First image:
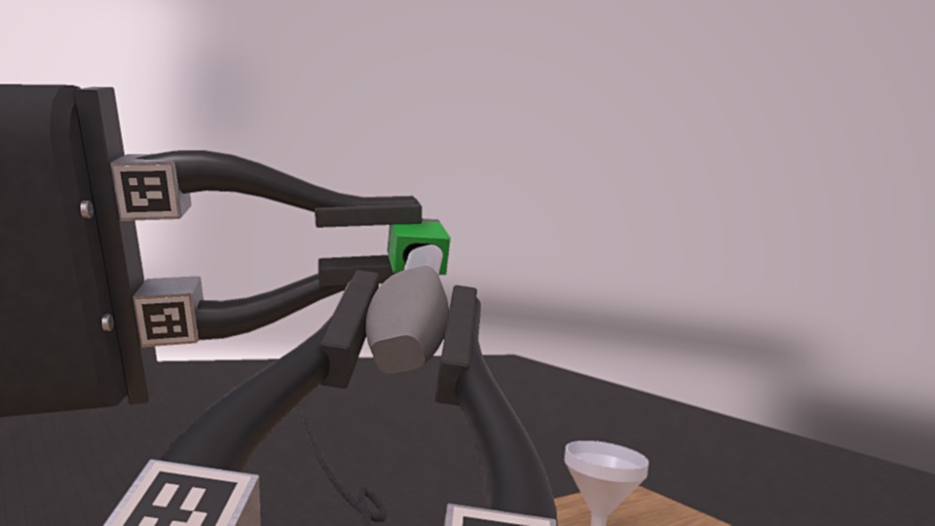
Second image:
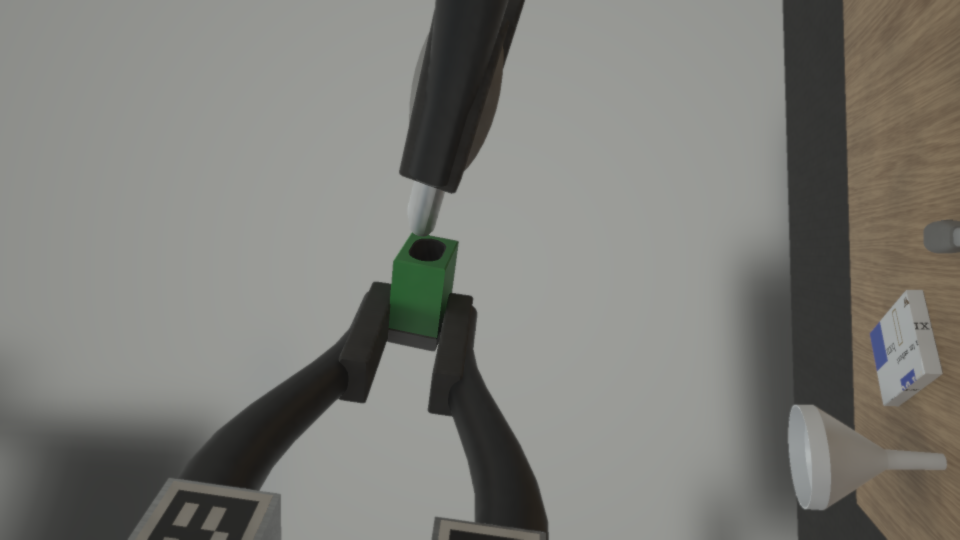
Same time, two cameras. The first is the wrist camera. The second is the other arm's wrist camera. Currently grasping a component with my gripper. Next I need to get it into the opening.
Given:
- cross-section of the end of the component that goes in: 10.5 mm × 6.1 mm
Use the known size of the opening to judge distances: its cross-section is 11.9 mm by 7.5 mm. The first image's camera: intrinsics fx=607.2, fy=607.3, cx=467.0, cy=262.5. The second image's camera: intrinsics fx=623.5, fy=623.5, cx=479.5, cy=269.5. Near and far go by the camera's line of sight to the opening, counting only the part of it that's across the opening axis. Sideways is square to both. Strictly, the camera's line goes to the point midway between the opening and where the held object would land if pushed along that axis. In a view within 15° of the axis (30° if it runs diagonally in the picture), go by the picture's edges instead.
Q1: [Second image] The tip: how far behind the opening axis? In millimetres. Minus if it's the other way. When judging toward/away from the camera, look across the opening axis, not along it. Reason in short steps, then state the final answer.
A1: The second image: tip at (419, 223), opening at (427, 249)
The first image: tip at (426, 253), opening at (422, 255)
Let g be the gap along the axis, d the offset away from the second image's camera, and s the offset to the right in the second image
s ≈ -2.6 mm
In the second image it looks 5.9 mm out along the axis: 0.89 g + 0.45 d = 5.9
In the first image it looks 1.4 mm across the axis (right is positive): 0.95 d - 0.31 s = 1.4
Solving: g = 6.3 mm, d = 0.6 mm
Final answer: 0.6

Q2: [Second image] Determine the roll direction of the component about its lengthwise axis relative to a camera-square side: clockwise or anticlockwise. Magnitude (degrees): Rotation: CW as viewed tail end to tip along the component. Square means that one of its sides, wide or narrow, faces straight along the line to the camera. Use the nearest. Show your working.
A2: Across its tip, its midline runs from (409, 223) to (429, 224)
Square to the camera, that would run from (409, 221) to (429, 226)
So it's rolled about 18° anticlockwise
Final answer: 18° anticlockwise

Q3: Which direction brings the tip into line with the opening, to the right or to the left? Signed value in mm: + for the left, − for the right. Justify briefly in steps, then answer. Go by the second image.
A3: Tip at (419, 223), opening at (427, 249)
Gap along the axis ≈ 6.4 mm
Pushed straight in, it lands at (417, 247)
Its miss has a component of 10.6 px to the left
Scale that way ≈ 4.1 px/mm
Offset = 10.6 / 4.1 = 2.6 mm
Final answer: -2.6

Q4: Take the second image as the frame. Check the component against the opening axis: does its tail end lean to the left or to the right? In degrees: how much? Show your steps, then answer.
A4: Tip at (419, 223)
10 mm back along its center line: (428, 191)
If it were straight, that would be at (423, 184)
The difference has a component of 5.4 px to the right
At about 4.35 px/mm, that's 5.4 / 4.35 = 1.2 mm
Its tail end leans asin(1.2 / 10) = 7° that way, so its tip points to the left
Final answer: 7° right

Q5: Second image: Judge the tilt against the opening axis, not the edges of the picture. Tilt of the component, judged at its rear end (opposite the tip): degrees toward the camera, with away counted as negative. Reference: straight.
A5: 16°

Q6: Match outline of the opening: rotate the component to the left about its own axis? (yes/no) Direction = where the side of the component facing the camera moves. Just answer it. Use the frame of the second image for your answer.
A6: Yes

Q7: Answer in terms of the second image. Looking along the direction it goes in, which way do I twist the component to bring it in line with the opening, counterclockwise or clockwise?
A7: Twist it 25° clockwise.

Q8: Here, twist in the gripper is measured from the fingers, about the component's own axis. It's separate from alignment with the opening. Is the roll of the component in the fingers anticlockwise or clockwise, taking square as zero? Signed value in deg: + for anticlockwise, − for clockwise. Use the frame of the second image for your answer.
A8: 25
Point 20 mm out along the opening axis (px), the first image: (432, 277)
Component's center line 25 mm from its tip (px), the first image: (414, 295)
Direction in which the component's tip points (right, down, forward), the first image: [0.06, -0.46, 0.89]
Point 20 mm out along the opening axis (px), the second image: (435, 172)
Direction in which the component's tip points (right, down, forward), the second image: [-0.26, 0.68, 0.68]
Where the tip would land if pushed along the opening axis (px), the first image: (423, 247)

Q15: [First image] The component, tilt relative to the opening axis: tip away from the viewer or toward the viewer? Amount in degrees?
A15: 2° toward

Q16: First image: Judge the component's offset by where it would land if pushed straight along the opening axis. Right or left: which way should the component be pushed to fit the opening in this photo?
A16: It should be pushed to the left.

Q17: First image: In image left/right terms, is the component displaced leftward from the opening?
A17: No

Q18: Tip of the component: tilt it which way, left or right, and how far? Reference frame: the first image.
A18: 18° to the left
